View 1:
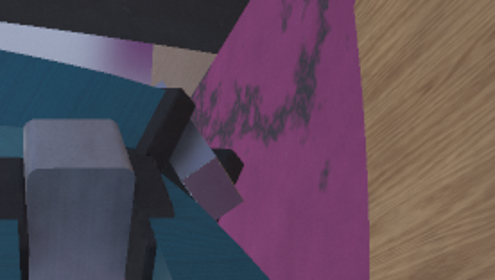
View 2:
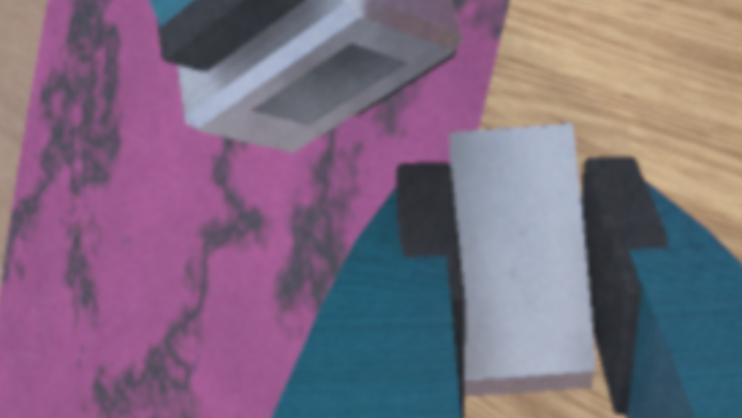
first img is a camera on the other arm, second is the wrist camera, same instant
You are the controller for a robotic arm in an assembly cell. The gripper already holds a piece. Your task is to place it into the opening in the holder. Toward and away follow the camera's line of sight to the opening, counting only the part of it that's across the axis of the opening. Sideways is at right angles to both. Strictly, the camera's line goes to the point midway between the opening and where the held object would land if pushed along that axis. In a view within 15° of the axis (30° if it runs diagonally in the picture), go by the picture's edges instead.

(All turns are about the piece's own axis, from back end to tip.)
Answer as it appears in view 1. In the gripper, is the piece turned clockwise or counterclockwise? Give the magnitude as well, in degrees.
5.7 degrees clockwise
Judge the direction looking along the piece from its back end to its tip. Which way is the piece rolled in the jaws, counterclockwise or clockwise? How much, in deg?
5.7 degrees counterclockwise
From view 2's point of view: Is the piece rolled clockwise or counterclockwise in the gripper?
Counterclockwise
